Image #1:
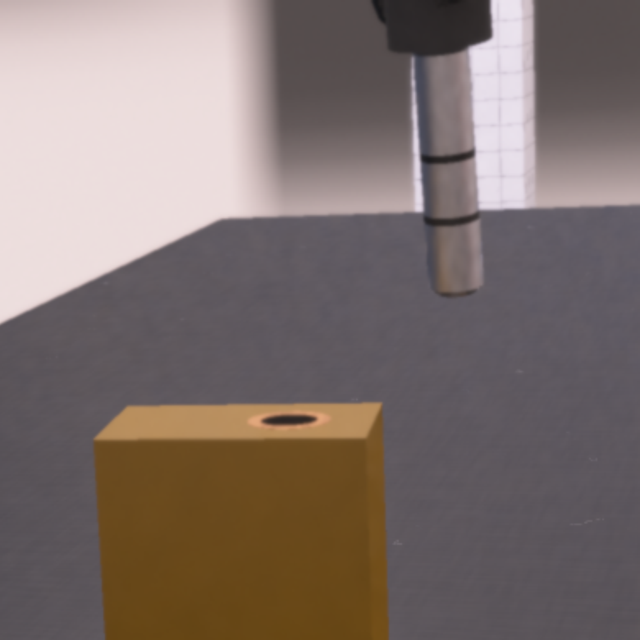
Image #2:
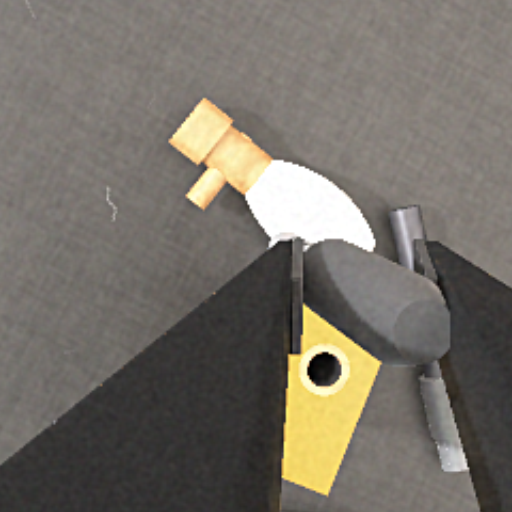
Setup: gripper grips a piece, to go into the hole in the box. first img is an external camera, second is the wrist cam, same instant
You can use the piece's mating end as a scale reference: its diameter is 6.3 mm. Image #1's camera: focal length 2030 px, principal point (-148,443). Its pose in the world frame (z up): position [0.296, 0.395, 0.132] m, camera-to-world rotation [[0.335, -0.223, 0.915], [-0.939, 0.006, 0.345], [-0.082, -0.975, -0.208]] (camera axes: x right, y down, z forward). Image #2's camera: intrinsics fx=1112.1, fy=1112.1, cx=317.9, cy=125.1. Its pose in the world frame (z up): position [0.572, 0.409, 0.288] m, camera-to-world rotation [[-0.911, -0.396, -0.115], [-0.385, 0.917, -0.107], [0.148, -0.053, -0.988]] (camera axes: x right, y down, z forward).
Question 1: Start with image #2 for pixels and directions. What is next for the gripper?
Swing the piece's rear end 7° left and 5° up in the image, pivoting on its tip. Move the piece 9 mm right and 23 mm down in the image. Then push it straight in.
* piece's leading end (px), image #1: (456,291)
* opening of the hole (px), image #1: (289,420)
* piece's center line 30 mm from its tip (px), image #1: (439,42)
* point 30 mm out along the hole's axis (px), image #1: (279,161)
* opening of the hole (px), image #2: (324,369)
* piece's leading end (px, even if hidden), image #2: (284,248)
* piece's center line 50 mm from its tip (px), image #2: (374,302)
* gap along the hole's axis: 12 mm
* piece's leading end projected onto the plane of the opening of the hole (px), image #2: (277,245)
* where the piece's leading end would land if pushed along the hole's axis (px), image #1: (458,388)
